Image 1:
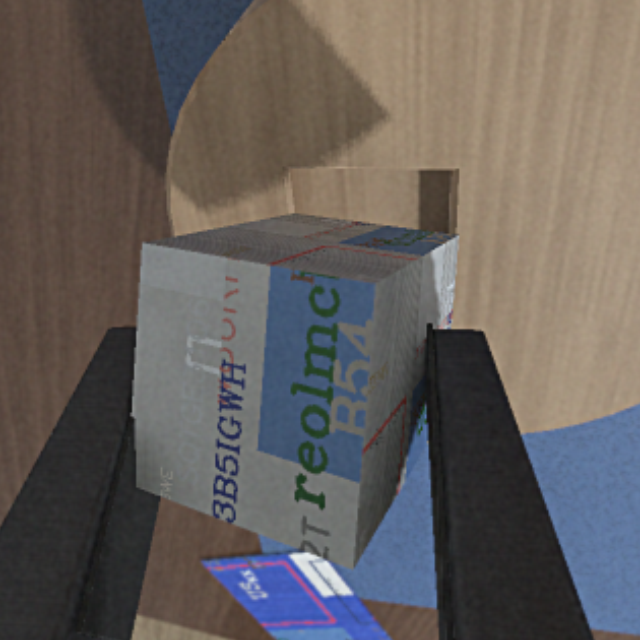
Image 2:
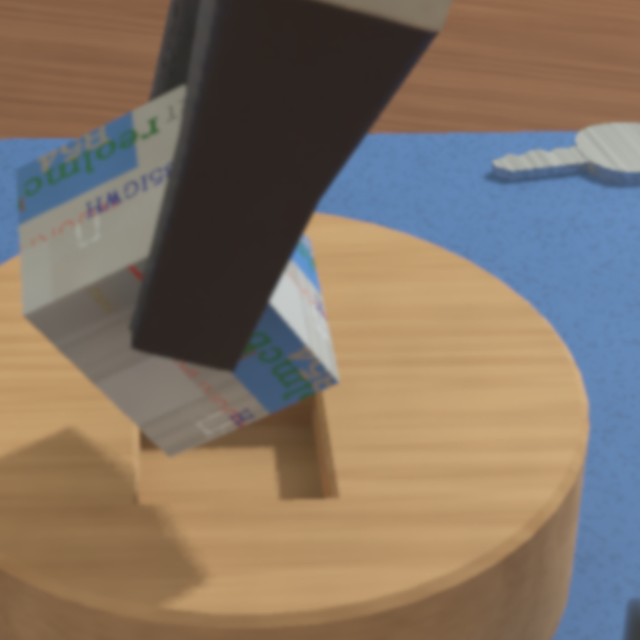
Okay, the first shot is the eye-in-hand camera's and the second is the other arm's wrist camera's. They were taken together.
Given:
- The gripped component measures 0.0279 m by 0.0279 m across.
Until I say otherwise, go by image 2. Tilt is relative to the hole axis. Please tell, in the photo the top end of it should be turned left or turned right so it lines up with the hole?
right

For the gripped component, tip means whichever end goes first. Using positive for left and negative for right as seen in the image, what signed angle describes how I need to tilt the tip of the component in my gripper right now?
29°

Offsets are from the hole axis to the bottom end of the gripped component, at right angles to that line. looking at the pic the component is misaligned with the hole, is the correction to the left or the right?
to the left

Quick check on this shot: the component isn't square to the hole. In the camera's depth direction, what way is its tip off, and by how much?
Away from the camera, 19°
